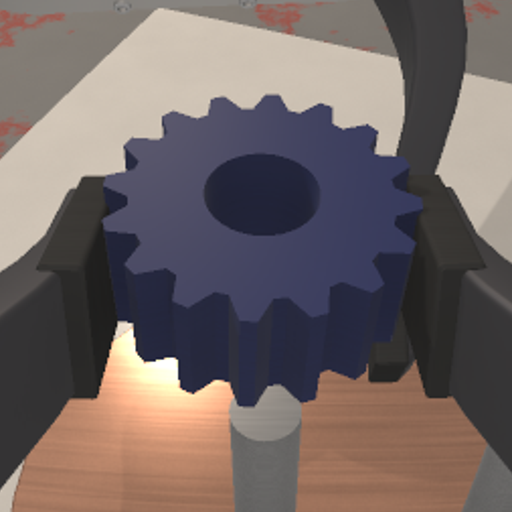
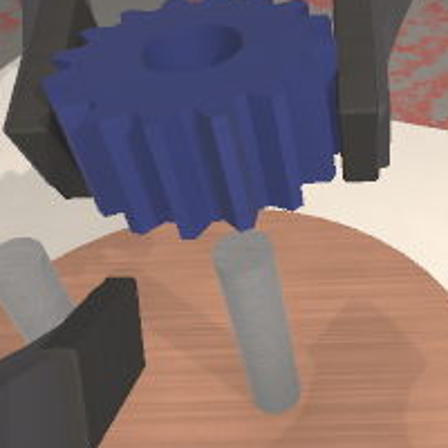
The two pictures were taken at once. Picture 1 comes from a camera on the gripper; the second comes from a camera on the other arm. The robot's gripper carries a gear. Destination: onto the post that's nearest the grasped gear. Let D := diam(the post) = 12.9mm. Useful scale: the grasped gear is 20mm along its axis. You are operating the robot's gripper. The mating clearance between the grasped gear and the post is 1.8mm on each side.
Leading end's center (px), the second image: (219, 152)
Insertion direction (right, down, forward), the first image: [0.00, 0.82, 0.58]
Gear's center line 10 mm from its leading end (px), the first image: (260, 241)
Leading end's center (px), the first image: (258, 284)
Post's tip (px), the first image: (265, 411)
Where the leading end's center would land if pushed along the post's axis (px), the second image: (246, 264)
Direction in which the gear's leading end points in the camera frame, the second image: [0.08, 0.76, 0.65]
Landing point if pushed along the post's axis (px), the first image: (259, 392)
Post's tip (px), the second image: (242, 250)

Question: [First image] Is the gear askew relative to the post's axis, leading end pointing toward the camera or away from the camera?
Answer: Away
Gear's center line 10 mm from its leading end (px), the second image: (206, 103)
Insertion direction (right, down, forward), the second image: [0.05, 0.72, 0.69]

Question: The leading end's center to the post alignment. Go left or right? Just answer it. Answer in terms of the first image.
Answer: Right

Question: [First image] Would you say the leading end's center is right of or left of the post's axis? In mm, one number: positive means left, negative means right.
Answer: 1
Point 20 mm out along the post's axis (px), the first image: (265, 340)

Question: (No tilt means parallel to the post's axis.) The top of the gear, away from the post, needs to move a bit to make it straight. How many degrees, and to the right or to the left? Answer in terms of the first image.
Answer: 2° to the left

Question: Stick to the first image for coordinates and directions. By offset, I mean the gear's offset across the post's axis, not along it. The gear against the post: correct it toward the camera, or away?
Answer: toward the camera
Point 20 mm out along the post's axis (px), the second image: (225, 177)

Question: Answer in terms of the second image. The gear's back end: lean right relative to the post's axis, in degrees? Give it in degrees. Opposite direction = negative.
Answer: -1

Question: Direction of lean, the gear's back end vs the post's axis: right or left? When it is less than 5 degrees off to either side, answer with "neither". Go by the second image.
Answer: neither
